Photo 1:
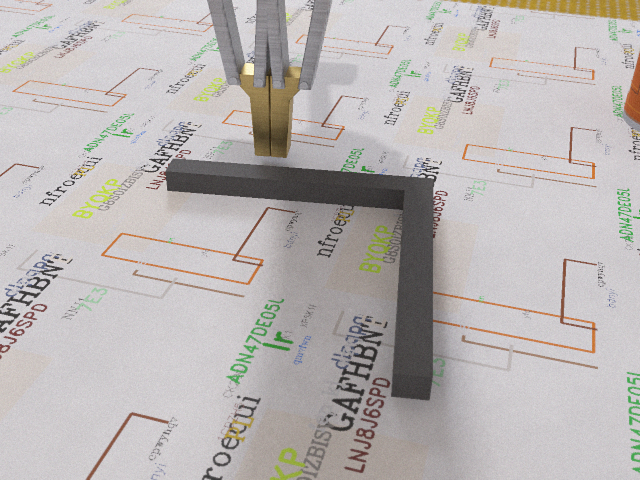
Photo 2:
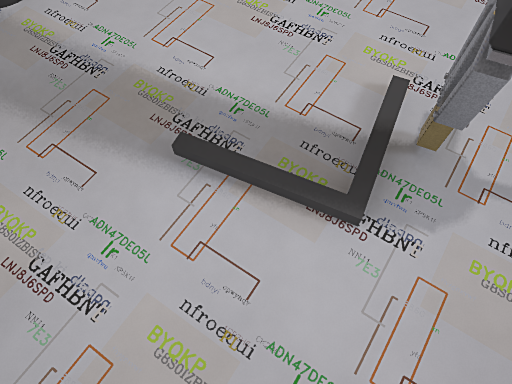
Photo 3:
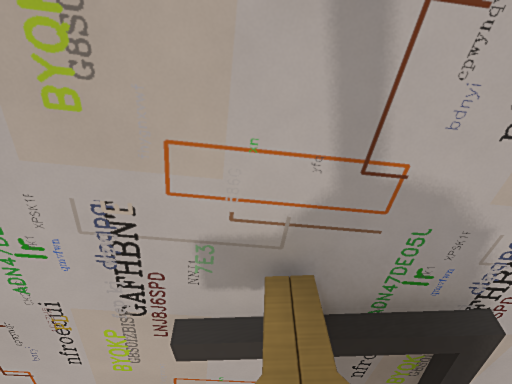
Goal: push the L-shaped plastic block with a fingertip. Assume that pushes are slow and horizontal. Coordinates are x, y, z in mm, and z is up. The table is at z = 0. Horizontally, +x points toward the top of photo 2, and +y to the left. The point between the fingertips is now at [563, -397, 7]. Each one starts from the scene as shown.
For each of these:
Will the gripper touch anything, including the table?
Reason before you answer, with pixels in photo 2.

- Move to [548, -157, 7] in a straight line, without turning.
Path of the gripper's tip: [428, 139] to [138, 154]
Height above the table: 7 mm to 7 mm
After 25 mm, a finger hits the L-shaped plastic block at [391, 132].
Answer: Yes

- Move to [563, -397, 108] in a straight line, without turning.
Path of the gripper's tip: [428, 139] to [499, 35]
Height above the table: 7 mm to 108 mm
Nothing is in the way.
Answer: No

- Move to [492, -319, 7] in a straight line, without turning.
Path of the gripper's tip: [428, 139] to [344, 217]
Height above the table: 7 mm to 7 mm
After 56 mm, a finger hits the L-shaped plastic block at [378, 170].
Answer: Yes
